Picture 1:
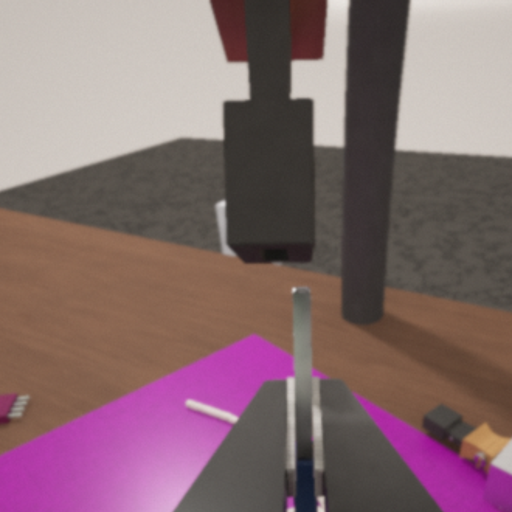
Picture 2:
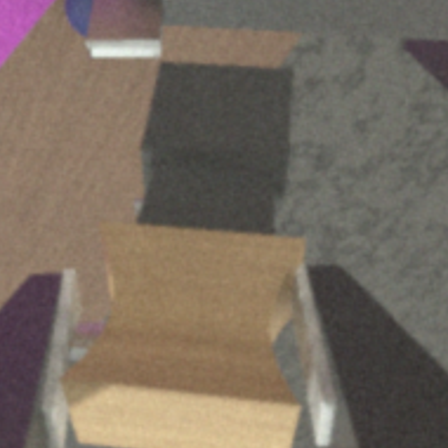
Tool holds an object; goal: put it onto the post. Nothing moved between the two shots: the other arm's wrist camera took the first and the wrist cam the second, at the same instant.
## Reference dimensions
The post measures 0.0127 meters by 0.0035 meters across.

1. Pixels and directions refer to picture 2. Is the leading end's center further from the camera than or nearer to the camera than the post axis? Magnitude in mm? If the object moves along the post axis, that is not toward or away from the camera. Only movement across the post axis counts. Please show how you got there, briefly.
Picture 2: leading end at [225, 94], post at [123, 52]
Picture 1: leading end at [274, 255], post at [301, 287]
Let g be the gap along the axis, d the offset away from picture 2's camera, and s the offset to the right in picture 2
s ≈ 18.0 mm
In picture 2 it looks 4.6 mm out along the axis: 0.62 g + 0.78 d - 0.08 s = 4.6
In picture 1 it looks 5.5 mm out along the axis: 1.0 g - 0.02 s = 5.5
Solving: g = 5.9 mm, d = 3.1 mm
Final answer: further, 3.1 mm
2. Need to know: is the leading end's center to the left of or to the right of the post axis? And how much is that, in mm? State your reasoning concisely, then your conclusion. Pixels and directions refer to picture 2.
Leading end at [225, 94], post at [123, 52]
Gap along the axis ≈ 5.9 mm
Pushed straight on, it lands at [225, 71]
Its miss has a component of 102.8 px to the right
Scale that way ≈ 5.72 px/mm
Offset = 102.8 / 5.72 = 18.0 mm
Final answer: right, 18.0 mm
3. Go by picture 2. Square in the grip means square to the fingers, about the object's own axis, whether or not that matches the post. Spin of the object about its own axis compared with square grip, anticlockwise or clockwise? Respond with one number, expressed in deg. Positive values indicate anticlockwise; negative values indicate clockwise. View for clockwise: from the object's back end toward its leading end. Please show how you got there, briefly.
Across its leading end, its midline runs from [160, 90] to [291, 98]
Square in the fingers, that would run from [160, 90] to [291, 98]
So it's rolled about 0°
Final answer: 0
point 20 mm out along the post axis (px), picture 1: [299, 184]
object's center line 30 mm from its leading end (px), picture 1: [271, 65]
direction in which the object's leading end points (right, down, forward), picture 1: [0.01, 1.00, 0.10]
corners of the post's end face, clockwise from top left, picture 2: [86, 44], [158, 44], [159, 59], [88, 60]
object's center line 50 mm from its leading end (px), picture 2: [190, 345]
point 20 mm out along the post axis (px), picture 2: [113, 133]
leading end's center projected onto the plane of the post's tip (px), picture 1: [275, 291]
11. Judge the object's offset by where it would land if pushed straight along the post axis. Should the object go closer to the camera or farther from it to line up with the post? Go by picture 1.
Farther
